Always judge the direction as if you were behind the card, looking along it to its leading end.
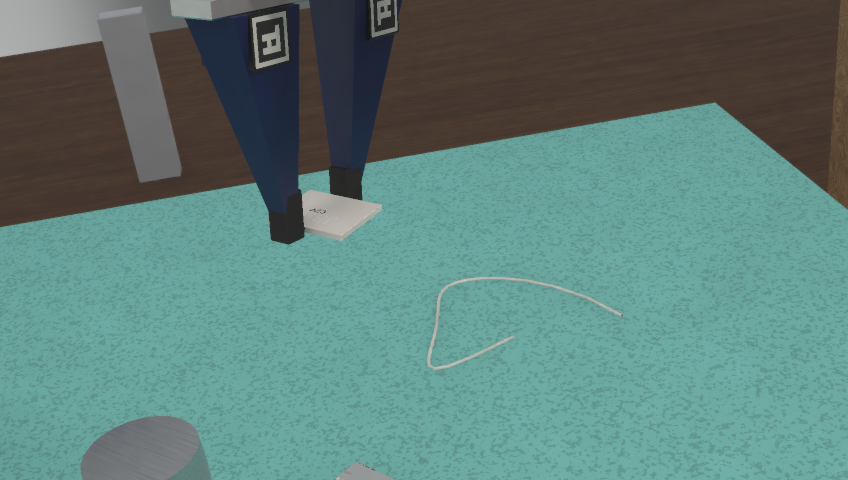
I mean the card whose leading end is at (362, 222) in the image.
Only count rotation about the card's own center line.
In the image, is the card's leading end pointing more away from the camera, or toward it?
toward
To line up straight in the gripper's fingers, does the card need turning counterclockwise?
yes
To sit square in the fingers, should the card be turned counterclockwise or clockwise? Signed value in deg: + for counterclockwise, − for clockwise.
8.6
